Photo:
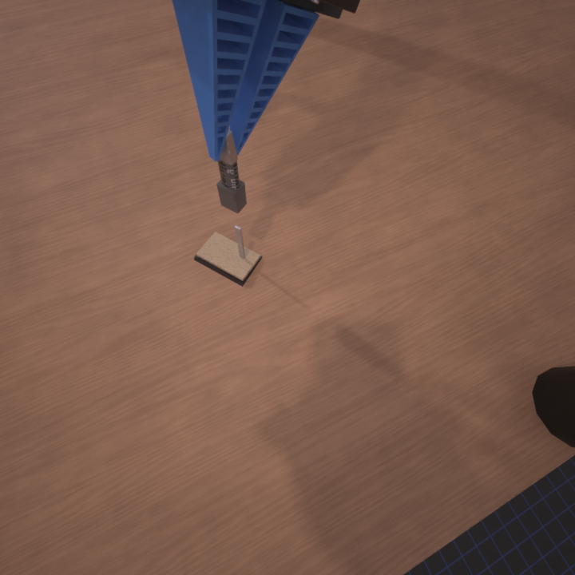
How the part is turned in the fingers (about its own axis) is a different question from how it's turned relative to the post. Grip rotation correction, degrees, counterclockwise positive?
-13°
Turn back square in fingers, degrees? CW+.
+13°
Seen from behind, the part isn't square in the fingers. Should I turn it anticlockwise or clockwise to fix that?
clockwise
